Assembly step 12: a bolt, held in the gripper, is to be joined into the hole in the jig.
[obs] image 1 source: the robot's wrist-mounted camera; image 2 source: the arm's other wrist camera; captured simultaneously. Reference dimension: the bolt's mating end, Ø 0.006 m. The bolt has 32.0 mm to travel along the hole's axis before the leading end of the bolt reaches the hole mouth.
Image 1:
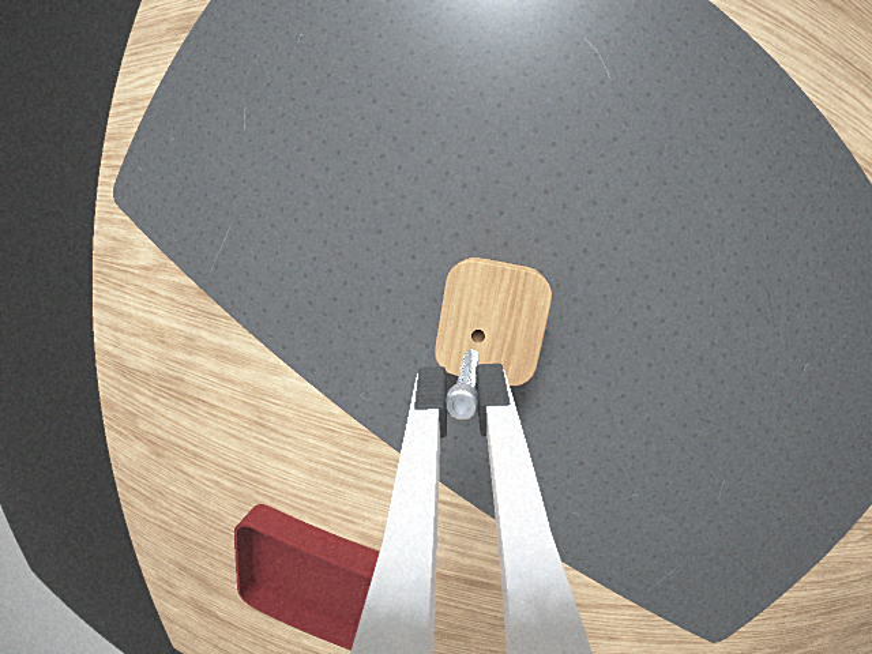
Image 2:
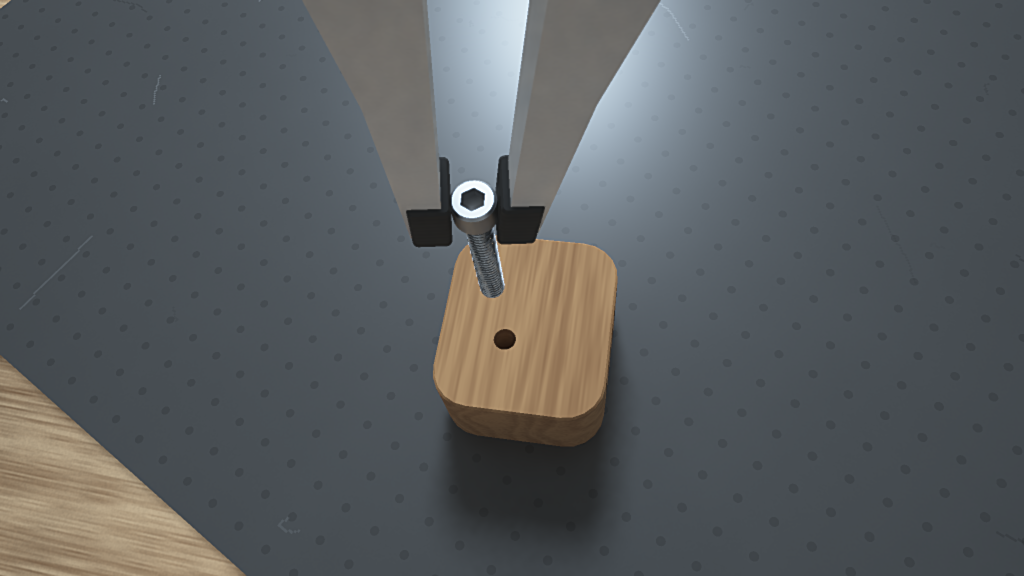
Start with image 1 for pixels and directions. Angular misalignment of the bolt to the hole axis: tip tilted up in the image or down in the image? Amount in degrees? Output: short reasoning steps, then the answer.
Tip at (472, 356)
30 mm back along its center line: (464, 389)
If it were straight, that would be at (463, 384)
The difference has a component of 4.4 px down in the image
At about 3.04 px/mm, that's 4.4 / 3.04 = 1.4 mm
Its back end leans asin(1.4 / 30) = 3° that way, so its tip points up in the image
=> Up, 3°

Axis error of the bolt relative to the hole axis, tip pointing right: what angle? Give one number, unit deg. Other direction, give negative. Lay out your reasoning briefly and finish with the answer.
Tip at (472, 356)
30 mm back along its center line: (464, 389)
If it were straight, that would be at (463, 384)
The difference has a component of 1.5 px right
At about 3.25 px/mm, that's 1.5 / 3.25 = 0.5 mm
Its back end leans asin(0.5 / 30) = 1° that way, so its tip points left
=> -1
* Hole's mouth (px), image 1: (478, 336)
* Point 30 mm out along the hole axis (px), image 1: (472, 355)
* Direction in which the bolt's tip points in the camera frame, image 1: [0.16, -0.28, 0.95]
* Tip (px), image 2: (492, 287)
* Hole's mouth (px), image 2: (504, 339)
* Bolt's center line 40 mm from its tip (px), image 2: (473, 204)
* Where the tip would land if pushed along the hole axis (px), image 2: (504, 339)
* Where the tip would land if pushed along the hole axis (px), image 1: (478, 336)

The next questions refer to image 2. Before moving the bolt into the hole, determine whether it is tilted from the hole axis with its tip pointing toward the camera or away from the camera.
Away

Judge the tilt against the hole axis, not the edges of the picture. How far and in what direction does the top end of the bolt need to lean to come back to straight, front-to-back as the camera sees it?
3° away from the camera

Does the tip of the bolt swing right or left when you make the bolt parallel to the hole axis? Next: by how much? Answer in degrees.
0°
